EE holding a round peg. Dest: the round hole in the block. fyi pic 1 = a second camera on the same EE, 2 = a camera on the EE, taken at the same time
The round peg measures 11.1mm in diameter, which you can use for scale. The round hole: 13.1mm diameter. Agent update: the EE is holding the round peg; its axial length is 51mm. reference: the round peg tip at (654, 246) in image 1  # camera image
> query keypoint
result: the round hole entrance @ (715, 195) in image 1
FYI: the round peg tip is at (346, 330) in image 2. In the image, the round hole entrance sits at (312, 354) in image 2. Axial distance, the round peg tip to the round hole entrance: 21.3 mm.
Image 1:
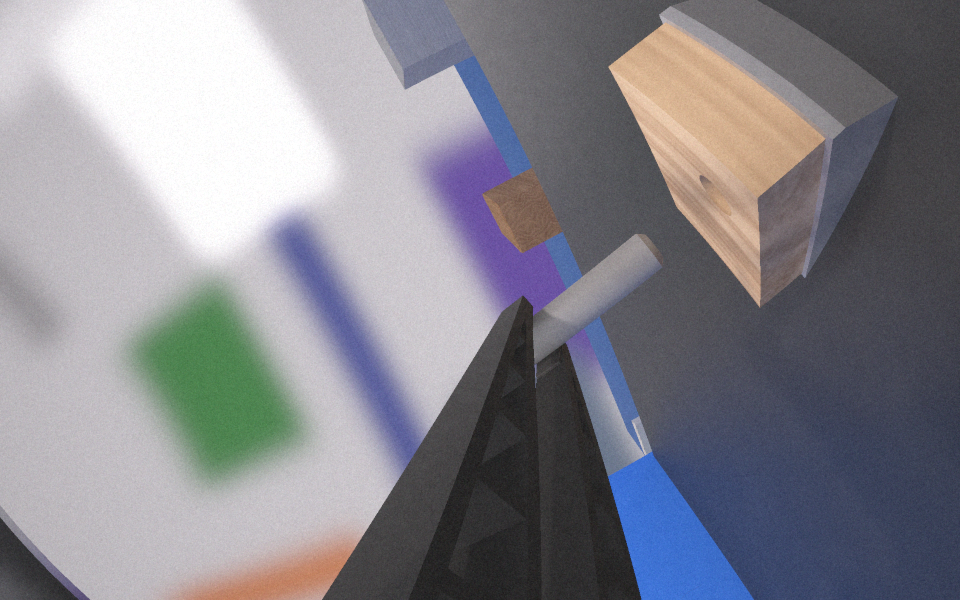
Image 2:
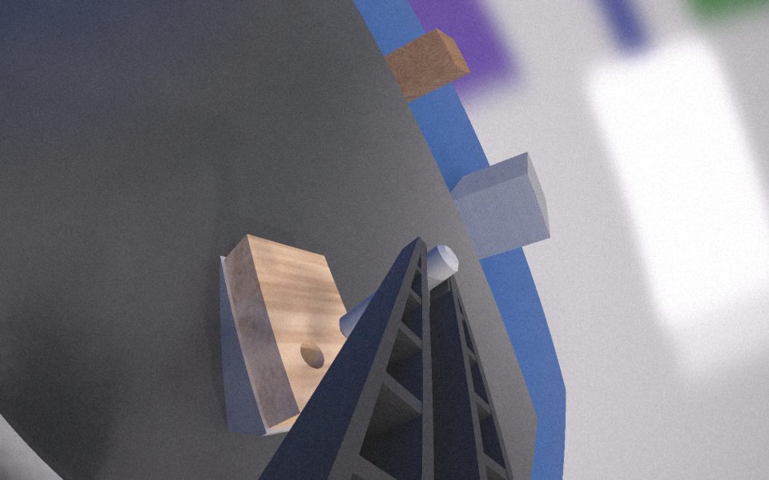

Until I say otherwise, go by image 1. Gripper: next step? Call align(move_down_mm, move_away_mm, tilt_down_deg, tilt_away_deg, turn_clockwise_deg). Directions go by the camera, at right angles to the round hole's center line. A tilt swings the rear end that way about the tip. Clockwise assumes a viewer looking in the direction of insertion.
align(-0.3, -0.3, -1, 0, 0)
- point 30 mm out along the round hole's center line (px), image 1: (627, 265)
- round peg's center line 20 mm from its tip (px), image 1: (595, 293)
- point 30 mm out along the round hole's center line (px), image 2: (362, 320)
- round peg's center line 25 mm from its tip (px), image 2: (394, 297)
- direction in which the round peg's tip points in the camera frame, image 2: [-0.72, 0.59, 0.37]
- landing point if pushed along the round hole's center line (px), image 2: (311, 353)
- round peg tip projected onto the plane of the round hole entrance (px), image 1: (715, 196)
